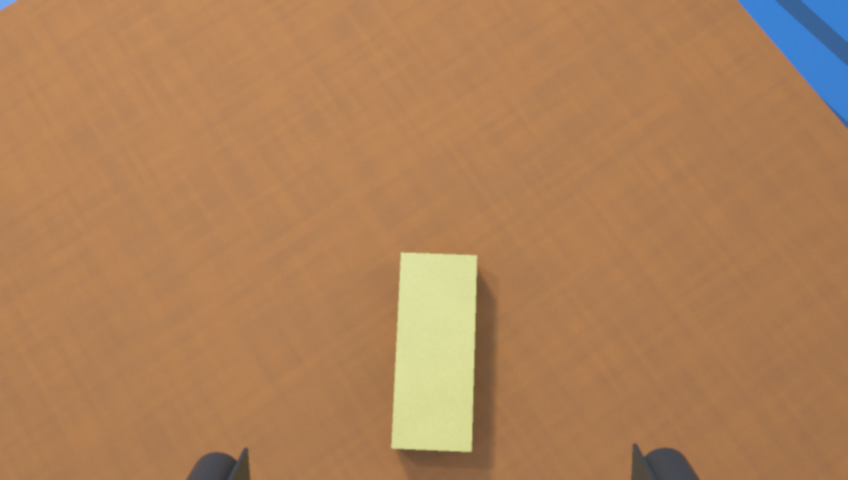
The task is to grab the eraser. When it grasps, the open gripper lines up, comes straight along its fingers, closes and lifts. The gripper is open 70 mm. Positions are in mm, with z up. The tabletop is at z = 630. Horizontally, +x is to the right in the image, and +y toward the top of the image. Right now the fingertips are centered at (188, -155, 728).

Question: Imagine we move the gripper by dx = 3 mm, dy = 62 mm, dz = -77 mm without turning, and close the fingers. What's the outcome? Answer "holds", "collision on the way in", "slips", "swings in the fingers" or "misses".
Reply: misses

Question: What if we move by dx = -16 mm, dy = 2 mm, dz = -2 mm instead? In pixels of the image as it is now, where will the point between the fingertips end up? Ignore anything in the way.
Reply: (354, 460)

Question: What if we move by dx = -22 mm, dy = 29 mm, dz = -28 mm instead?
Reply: (343, 330)

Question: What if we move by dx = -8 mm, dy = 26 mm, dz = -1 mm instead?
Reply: (397, 330)

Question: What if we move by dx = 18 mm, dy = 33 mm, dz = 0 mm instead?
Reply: (533, 293)

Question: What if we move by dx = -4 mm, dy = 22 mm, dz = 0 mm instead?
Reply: (417, 347)
